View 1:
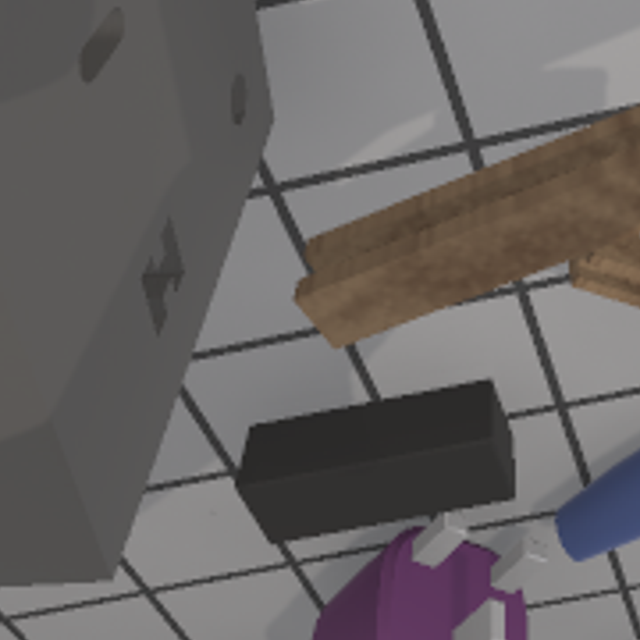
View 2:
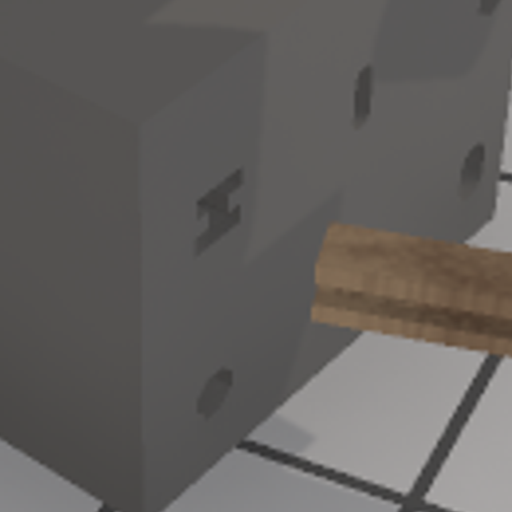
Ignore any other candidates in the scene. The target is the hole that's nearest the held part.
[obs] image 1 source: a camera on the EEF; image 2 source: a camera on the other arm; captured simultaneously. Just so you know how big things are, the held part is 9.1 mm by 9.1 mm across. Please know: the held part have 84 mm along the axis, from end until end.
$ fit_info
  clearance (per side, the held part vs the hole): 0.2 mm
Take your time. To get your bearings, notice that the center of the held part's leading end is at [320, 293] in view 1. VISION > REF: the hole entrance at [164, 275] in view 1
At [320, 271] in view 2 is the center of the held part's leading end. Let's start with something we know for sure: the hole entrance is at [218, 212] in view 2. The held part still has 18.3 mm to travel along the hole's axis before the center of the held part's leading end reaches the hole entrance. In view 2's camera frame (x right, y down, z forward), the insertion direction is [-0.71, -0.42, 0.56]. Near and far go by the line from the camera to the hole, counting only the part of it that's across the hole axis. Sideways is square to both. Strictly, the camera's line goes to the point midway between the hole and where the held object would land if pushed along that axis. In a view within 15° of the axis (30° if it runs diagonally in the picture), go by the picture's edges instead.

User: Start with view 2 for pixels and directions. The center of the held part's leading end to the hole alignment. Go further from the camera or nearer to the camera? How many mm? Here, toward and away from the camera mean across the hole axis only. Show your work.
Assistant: View 2: tip at [320, 271], hole at [218, 212]
View 1: tip at [320, 293], hole at [164, 275]
Let g be the gap along the axis, d the offset away from view 2's camera, and s the offset downward in view 2
s ≈ 0.8 mm
In view 2 it looks 14.9 mm out along the axis: 0.88 g + 0.47 d = 14.9
In view 1 it looks 2.7 mm across the axis (down is positive): -1.0 d - 0.02 s = 2.7
Solving: g = 18.4 mm, d = -2.7 mm
Answer: Further, 2.7 mm

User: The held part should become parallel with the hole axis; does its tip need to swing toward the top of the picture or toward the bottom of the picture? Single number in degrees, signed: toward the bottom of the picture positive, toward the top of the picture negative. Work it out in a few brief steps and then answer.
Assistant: Tip at [320, 271]
20 mm back along its center line: [480, 299]
If it were straight, that would be at [454, 339]
The difference has a component of 47.3 px toward the top of the picture
At about 8.13 px/mm, that's 47.3 / 8.13 = 5.8 mm
Its tail end leans asin(5.8 / 20) = 17° that way, so its tip points toward the bottom of the picture
Answer: -17

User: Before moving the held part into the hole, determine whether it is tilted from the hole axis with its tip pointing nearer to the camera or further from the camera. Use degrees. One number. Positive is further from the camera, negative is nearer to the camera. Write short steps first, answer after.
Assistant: If it were straight, the held part would be seen about 65° from end-on
It's seen about 83° from end-on
Its tail end leans 83 - 65 = 18° further from the camera, so its tip points nearer to the camera
Answer: -18
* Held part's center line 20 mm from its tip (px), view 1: [472, 233]
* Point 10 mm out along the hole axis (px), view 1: [249, 271]
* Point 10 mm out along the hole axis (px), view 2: [279, 242]
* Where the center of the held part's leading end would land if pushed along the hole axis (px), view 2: [207, 213]
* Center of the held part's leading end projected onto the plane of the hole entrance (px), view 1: [164, 299]
